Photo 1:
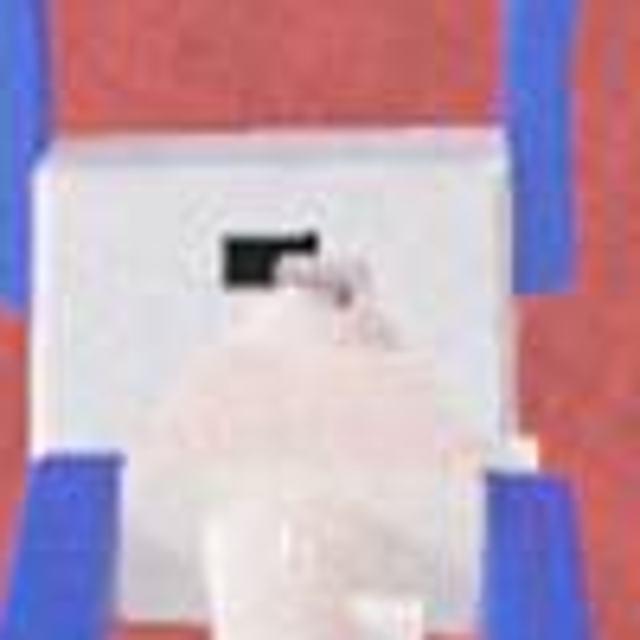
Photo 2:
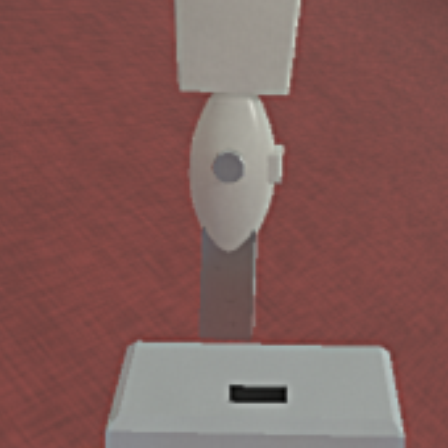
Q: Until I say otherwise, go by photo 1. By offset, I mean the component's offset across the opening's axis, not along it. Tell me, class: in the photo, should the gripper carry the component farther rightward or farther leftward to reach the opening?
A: It should carry it farther leftward.
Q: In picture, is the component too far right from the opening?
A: Yes
